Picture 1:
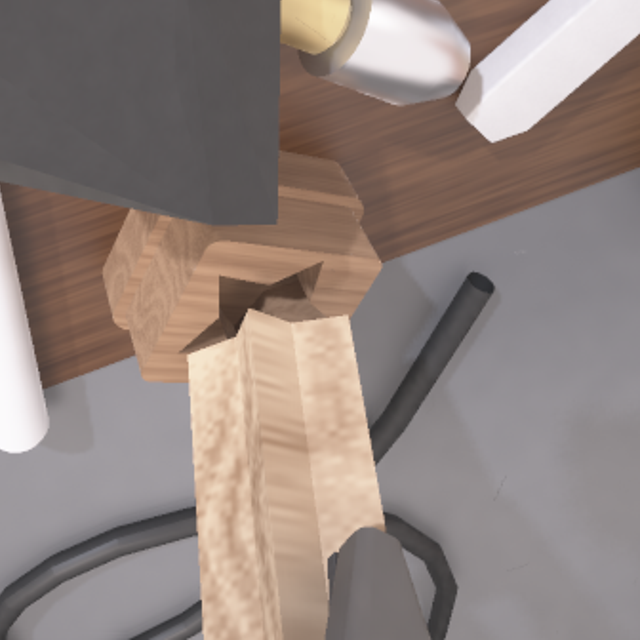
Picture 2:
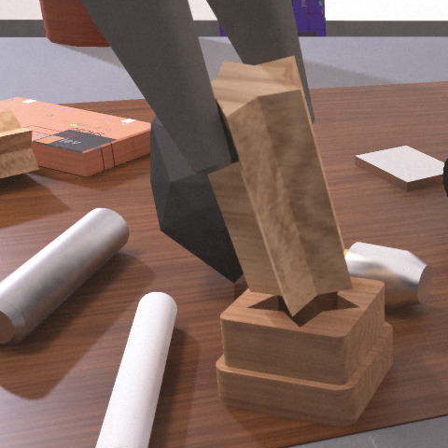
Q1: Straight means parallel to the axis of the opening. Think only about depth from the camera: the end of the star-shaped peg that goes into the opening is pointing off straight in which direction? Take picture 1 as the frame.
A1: Toward the camera
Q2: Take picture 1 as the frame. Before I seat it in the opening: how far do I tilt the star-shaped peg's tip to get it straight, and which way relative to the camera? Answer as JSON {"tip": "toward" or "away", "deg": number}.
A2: {"tip": "away", "deg": 10}
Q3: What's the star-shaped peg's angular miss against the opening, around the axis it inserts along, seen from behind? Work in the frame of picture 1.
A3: 9 degrees clockwise
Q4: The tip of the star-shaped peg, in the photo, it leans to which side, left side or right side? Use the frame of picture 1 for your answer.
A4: right
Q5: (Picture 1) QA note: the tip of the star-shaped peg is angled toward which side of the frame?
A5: Right
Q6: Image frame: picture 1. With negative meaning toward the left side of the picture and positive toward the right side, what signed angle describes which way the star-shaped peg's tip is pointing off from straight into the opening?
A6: +14°
